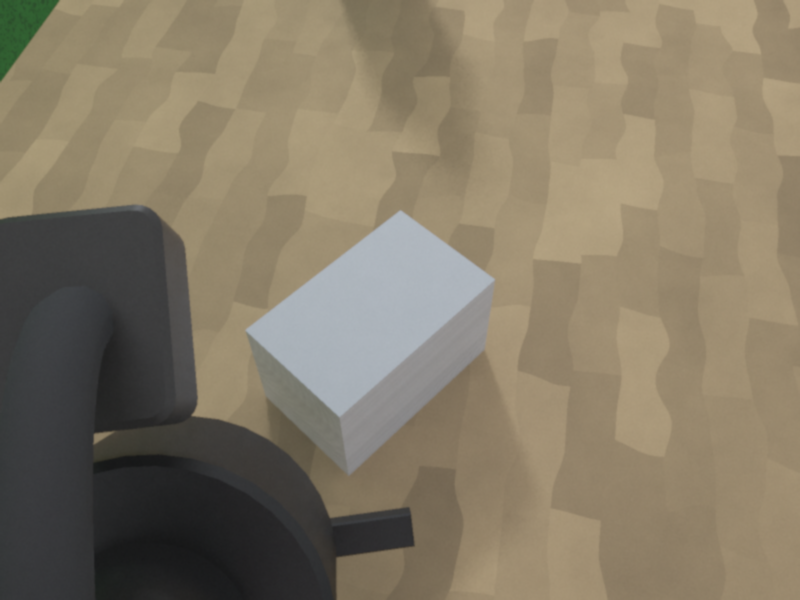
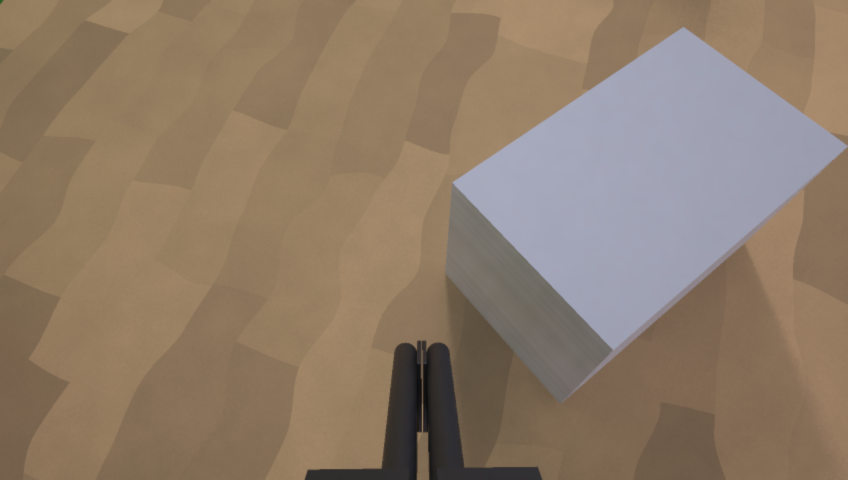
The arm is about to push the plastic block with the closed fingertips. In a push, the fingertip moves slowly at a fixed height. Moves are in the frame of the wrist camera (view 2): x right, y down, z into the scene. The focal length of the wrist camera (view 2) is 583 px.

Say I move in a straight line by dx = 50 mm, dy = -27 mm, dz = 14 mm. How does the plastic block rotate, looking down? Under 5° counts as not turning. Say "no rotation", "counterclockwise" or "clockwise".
counterclockwise

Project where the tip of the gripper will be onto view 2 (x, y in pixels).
[598, 268]

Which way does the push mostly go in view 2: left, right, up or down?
right

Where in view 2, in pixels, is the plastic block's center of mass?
[621, 217]

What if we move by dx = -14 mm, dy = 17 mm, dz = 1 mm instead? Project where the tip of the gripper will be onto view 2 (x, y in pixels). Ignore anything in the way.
[369, 436]

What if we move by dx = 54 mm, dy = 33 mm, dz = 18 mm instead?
[606, 472]

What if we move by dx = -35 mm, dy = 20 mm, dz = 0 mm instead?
[288, 447]
